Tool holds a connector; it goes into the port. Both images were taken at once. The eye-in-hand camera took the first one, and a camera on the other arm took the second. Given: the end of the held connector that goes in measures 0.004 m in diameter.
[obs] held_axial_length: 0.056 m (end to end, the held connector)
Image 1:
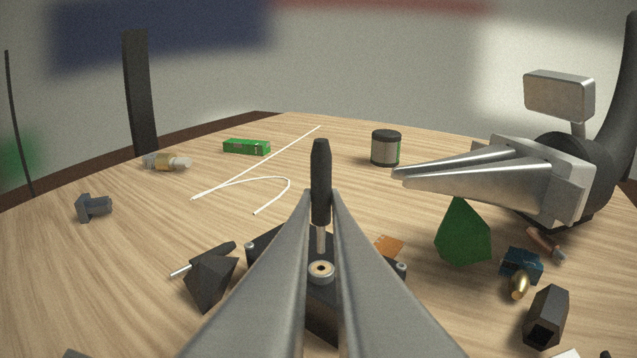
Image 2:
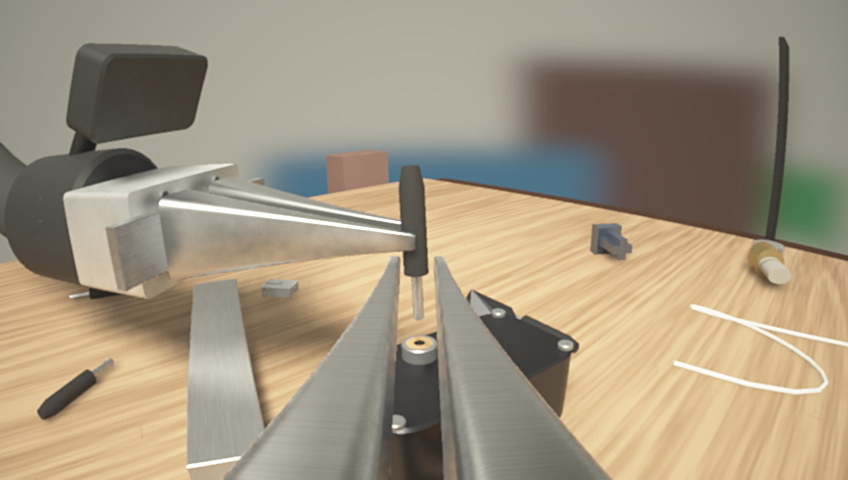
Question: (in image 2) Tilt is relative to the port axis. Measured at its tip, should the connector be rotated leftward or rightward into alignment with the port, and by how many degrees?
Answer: Leftward, 1.7°
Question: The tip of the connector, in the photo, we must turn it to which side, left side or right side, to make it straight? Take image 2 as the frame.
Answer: left
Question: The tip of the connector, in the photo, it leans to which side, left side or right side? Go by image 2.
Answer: right
